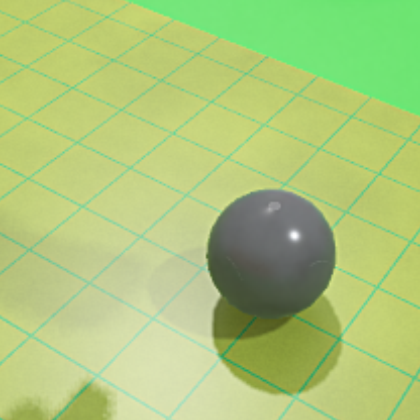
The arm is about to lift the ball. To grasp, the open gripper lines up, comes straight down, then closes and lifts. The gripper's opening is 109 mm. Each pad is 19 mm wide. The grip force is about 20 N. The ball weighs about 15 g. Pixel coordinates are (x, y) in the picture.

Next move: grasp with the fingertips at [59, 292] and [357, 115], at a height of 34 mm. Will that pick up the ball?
No.
